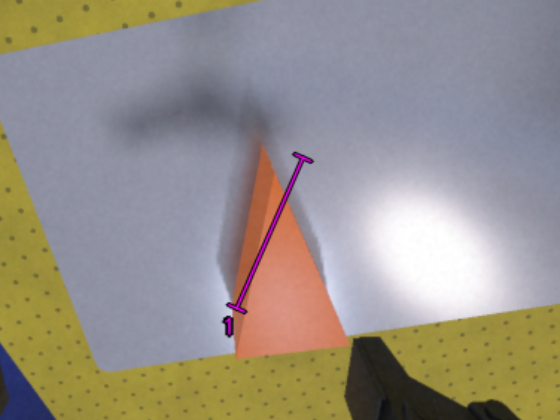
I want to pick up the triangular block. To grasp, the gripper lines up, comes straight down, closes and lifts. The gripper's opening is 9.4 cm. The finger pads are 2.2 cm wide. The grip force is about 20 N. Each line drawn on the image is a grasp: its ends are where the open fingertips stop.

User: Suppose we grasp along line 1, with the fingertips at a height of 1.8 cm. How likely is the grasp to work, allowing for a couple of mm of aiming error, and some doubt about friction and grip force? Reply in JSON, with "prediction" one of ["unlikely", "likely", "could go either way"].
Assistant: {"prediction": "unlikely"}
